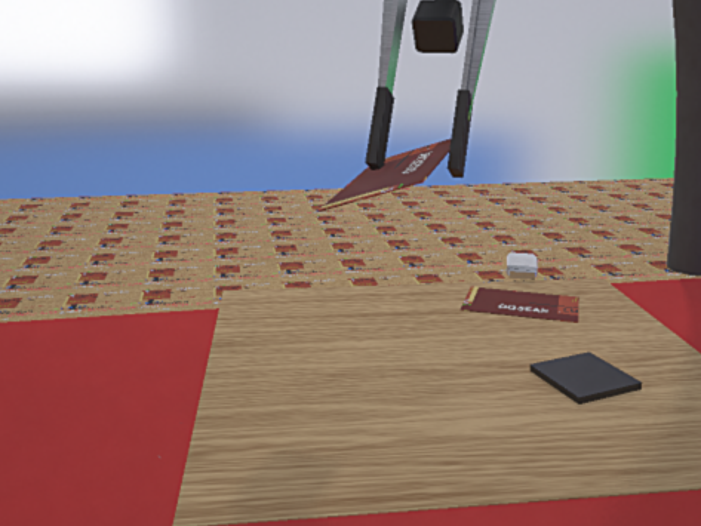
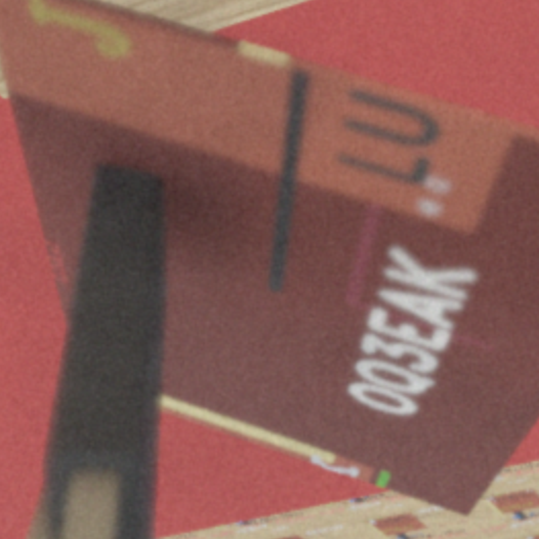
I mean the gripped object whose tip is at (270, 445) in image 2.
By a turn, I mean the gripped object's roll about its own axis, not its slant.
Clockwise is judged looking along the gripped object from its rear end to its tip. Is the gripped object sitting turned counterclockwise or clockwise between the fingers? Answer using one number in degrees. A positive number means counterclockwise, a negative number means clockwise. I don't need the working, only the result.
-20
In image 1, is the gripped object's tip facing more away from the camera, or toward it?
toward
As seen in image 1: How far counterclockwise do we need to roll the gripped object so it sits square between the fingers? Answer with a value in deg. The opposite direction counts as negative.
-20
